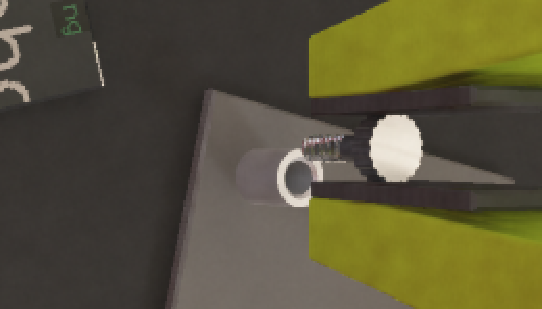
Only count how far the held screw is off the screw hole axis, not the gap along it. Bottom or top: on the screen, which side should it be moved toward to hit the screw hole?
bottom
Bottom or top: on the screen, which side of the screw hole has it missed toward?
top
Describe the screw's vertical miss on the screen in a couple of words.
Too far up
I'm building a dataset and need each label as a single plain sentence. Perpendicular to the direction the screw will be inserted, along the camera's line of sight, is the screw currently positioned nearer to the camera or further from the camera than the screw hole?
It is positioned nearer to the camera.
